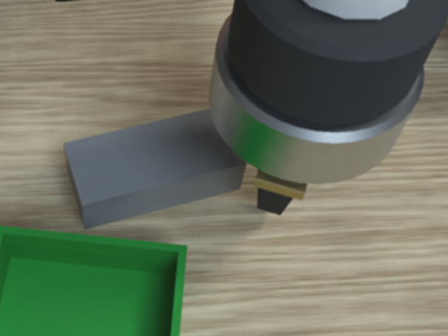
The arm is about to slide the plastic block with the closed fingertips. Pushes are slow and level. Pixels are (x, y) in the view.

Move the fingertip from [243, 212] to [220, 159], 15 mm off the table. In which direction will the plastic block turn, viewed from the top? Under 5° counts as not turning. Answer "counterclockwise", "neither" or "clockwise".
counterclockwise
